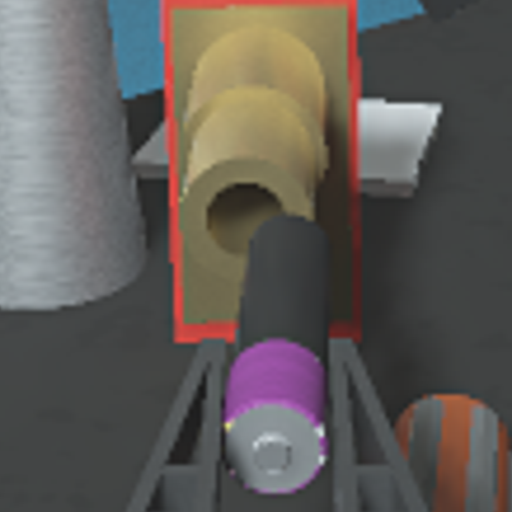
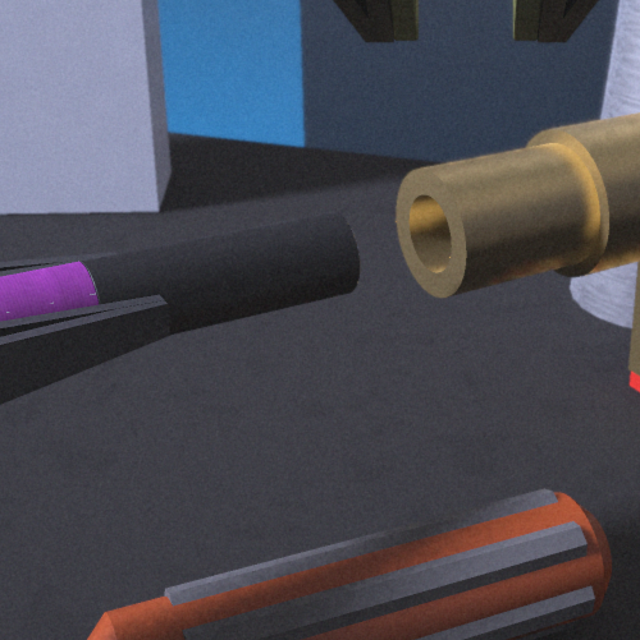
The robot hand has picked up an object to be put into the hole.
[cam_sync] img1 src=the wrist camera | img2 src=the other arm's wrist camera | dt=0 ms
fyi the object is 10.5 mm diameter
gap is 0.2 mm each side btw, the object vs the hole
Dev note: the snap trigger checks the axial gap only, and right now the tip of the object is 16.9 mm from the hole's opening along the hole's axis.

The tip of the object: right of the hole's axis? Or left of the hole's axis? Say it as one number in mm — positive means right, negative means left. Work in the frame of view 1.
6.0

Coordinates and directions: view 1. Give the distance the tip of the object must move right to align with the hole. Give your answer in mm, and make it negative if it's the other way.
-6.0

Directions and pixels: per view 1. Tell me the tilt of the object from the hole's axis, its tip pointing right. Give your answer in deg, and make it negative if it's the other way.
1

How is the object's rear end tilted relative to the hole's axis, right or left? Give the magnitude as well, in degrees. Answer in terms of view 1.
Left, 1 degree

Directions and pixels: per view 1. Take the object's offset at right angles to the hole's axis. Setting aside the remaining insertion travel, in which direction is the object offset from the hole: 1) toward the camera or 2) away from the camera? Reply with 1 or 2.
1

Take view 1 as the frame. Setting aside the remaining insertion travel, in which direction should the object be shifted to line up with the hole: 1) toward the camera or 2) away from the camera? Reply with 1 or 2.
2

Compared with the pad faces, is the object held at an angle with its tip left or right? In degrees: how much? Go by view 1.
Right, 3 degrees
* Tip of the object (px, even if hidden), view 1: (289, 251)
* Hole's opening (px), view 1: (246, 219)
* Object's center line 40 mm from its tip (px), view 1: (274, 426)
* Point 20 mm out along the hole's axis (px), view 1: (239, 287)
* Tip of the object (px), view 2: (342, 252)
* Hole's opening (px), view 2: (429, 233)
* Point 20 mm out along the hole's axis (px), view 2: (298, 263)
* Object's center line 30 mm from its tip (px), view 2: (107, 302)
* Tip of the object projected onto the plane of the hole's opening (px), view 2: (455, 226)
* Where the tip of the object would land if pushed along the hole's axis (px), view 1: (291, 197)
